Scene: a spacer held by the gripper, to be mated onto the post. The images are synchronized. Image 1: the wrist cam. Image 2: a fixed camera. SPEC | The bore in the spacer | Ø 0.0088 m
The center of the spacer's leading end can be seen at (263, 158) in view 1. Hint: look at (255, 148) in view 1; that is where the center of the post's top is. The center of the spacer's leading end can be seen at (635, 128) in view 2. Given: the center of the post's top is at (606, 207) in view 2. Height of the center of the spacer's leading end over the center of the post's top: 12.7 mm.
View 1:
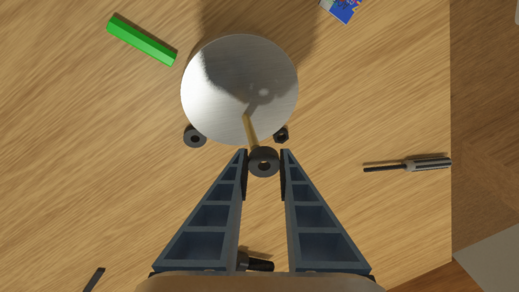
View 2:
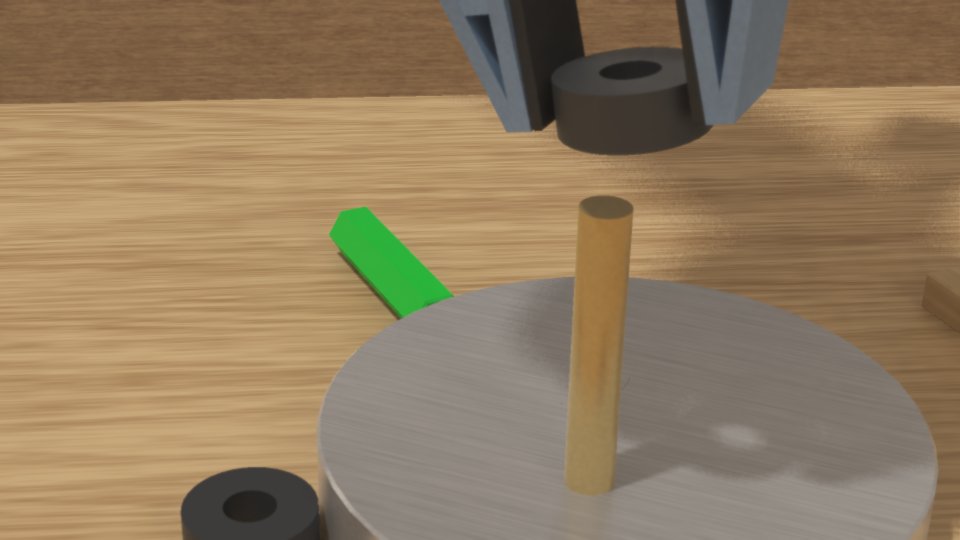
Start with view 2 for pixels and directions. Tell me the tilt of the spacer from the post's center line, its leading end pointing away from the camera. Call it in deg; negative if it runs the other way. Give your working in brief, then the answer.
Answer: Leading end at (635, 128)
10 mm back along its center line: (629, 61)
If it were straight, that would be at (640, 62)
The difference has a component of 1.7 px farther from the camera
At about 2.53 px/mm, that's 1.7 / 2.53 = 0.7 mm
Its rear end leans asin(0.7 / 10) = 4° that way, so its leading end points closer to the camera
=> -4

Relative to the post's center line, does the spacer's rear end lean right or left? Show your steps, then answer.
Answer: Leading end at (635, 128)
10 mm back along its center line: (629, 61)
If it were straight, that would be at (640, 62)
The difference has a component of 10.5 px left
At about 7.21 px/mm, that's 10.5 / 7.21 = 1.5 mm
Its rear end leans asin(1.5 / 10) = 9° that way, so its leading end points right
=> left
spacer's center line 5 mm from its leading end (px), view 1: (263, 162)
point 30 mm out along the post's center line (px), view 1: (264, 176)
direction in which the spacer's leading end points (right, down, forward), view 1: [-0.06, -0.59, 0.81]
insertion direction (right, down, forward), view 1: [-0.22, -0.59, 0.78]
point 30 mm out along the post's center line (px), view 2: (618, 10)
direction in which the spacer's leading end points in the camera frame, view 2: [0.12, 0.91, 0.39]
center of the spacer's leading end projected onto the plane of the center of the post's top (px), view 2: (630, 209)
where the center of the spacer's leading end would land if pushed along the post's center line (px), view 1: (259, 147)
